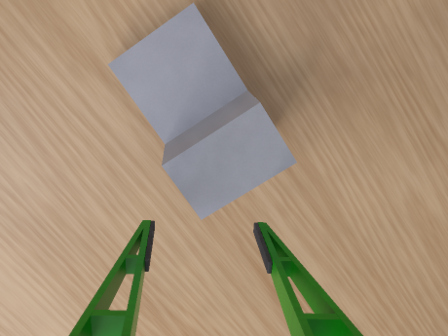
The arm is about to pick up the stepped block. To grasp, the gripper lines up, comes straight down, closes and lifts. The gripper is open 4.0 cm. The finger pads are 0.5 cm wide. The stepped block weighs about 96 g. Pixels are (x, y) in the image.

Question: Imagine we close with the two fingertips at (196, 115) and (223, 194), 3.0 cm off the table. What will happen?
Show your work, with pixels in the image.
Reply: Way in: clear.
The fingers overlap it by 1.9 cm from their tips.
Width at the pads: 3.1 cm
Once gripped, the pads press on it about 15° from head-on.
Weight: about 96 g
Center of mass: (207, 120), 1.5 cm horizontally from the middle of where it's gripped
The pads can hold that.
Answer: It's held firmly, and lifts cleanly.
